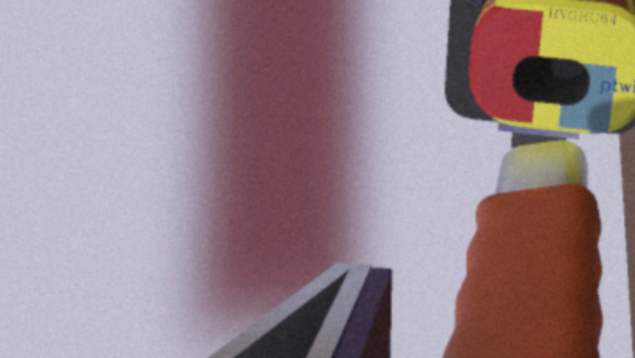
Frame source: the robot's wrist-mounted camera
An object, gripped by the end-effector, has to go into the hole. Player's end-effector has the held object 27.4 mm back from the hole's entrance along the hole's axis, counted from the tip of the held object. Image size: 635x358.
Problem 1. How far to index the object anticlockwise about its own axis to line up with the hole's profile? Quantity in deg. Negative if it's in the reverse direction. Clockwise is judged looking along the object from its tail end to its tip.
-16

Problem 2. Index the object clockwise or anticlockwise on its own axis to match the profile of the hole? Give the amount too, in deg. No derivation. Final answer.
16° clockwise
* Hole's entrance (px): (551, 80)
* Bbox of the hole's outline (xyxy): [514, 57, 588, 104]

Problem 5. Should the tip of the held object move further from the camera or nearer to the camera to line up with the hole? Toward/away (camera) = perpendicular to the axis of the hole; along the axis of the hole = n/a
Nearer

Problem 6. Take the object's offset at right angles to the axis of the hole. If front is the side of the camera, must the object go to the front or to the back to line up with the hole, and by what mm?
To the front, 3 mm.

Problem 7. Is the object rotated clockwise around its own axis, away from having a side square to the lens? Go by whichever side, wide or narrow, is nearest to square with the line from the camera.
No
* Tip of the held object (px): (544, 165)
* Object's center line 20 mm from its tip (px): (535, 247)

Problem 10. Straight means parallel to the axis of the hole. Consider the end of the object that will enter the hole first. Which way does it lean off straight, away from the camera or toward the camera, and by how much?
Toward the camera, 5°

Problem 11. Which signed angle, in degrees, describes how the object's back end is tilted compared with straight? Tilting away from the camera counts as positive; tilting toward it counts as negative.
+5°
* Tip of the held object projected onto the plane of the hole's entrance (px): (550, 98)

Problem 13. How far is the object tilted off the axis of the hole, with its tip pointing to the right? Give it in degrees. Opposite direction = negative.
0
